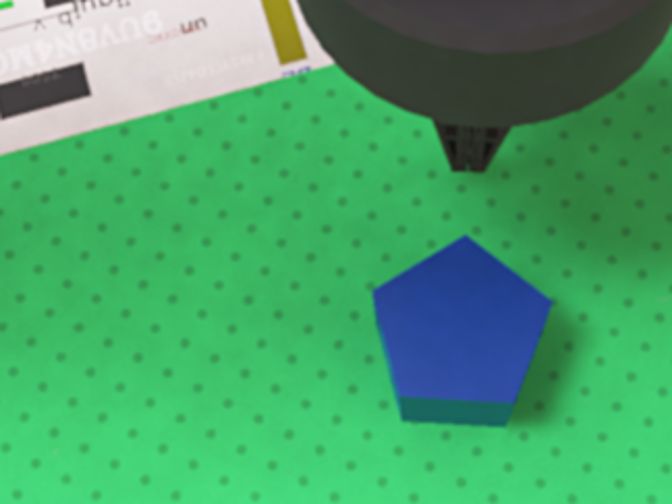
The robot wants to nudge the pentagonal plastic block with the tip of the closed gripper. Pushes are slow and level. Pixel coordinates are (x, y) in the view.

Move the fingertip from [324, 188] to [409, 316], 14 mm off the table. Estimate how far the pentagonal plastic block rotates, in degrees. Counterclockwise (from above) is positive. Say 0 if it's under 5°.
10
